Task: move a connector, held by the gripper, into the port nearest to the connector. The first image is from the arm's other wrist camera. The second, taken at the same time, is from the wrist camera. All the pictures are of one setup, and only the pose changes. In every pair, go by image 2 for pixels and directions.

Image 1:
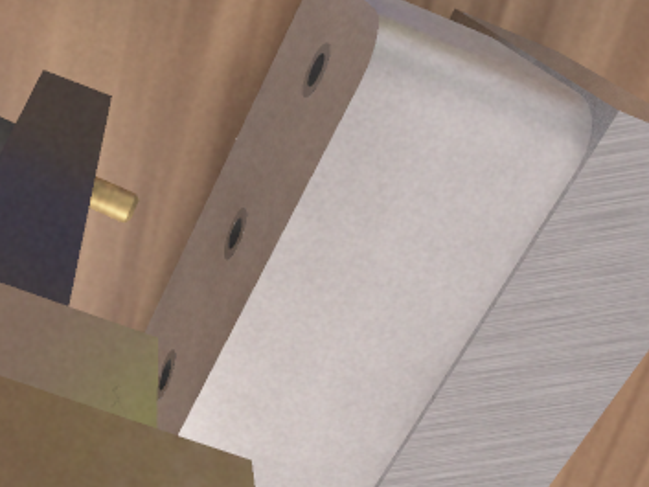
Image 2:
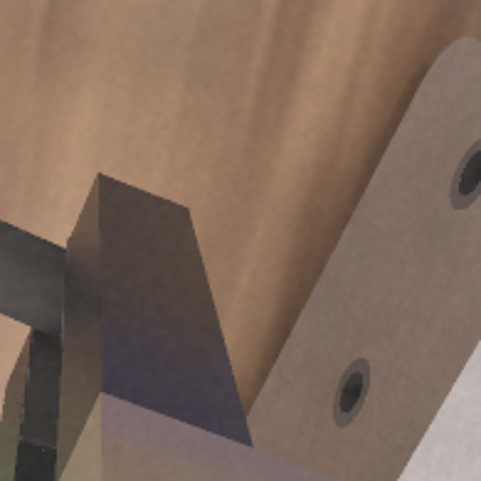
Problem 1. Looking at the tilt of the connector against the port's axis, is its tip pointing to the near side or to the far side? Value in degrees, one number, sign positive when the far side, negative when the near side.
-6

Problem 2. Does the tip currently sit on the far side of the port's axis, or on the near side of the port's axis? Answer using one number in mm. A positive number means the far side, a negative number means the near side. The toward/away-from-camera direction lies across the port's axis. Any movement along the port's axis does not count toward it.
2

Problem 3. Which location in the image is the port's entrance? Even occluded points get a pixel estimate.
[351, 392]

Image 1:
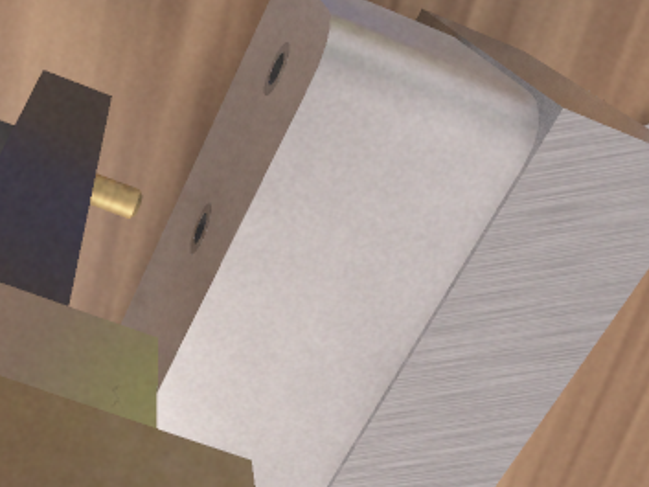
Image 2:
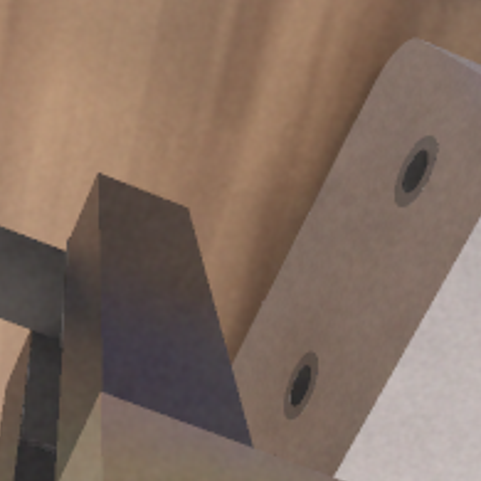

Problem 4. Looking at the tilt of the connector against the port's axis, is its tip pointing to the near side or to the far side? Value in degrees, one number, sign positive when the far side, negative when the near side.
0

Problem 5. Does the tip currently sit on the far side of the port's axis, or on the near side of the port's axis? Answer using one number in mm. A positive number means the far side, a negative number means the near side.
0

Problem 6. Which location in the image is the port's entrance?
[300, 385]

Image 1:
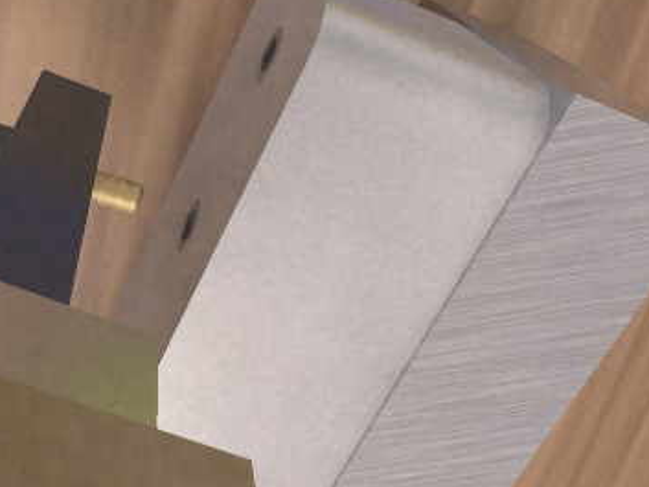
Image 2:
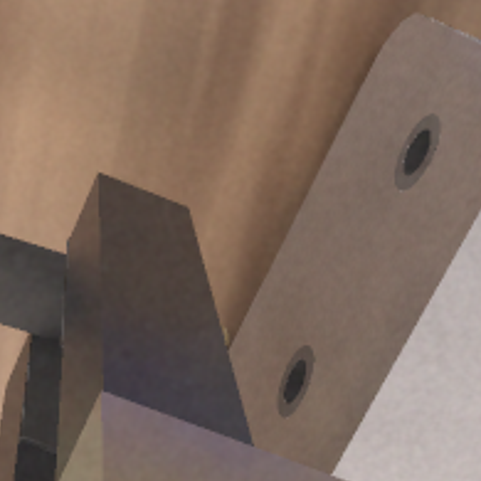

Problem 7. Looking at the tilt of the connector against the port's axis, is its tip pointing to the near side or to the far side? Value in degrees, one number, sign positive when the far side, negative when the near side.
-1

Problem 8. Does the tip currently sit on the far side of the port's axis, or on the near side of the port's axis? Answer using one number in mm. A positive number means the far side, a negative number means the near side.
7

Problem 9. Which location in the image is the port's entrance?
[295, 381]

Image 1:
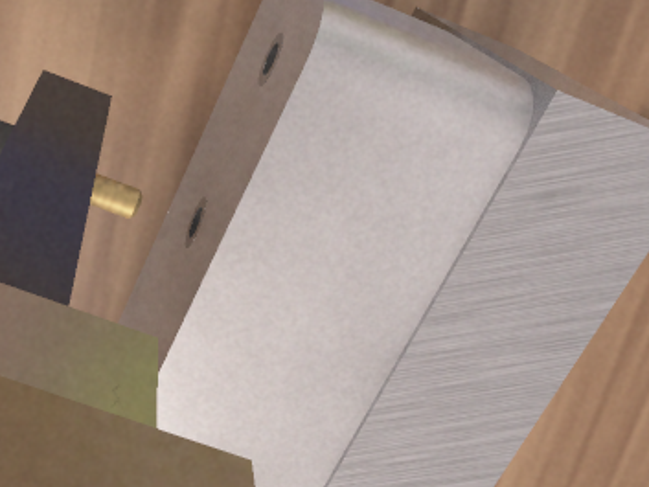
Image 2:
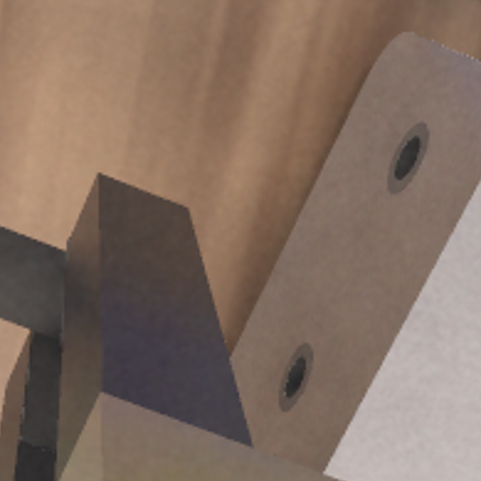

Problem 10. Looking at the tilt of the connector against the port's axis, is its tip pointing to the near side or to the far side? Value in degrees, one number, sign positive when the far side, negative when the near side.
1

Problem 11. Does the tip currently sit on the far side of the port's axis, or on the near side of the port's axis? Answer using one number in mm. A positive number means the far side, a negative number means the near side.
1

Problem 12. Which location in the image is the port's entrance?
[295, 377]
